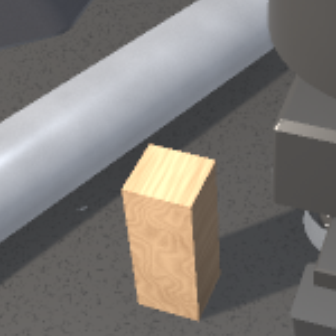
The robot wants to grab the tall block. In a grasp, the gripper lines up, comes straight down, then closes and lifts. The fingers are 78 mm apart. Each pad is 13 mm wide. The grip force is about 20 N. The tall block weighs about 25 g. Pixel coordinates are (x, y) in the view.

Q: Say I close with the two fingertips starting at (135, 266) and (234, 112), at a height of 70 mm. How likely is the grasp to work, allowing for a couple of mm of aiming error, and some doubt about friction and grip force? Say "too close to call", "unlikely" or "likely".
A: unlikely
